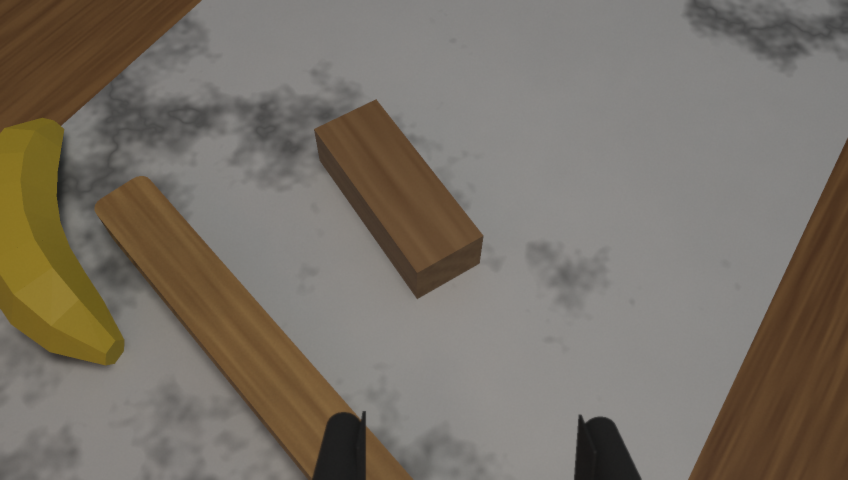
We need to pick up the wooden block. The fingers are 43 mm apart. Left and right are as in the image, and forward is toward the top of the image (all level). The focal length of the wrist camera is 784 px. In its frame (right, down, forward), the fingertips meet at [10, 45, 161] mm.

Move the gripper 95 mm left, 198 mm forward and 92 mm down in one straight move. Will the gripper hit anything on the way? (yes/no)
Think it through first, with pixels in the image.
Path of the gripper's tip: [470, 459] to [224, 56]
Height above the table: 112 mm to 21 mm
Nothing is in the way.
Answer: no

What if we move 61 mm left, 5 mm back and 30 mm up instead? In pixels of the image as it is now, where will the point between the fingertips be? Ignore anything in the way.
[118, 437]

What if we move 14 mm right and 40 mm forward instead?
[527, 287]

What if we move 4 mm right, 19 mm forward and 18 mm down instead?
[481, 399]

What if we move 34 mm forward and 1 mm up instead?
[466, 310]
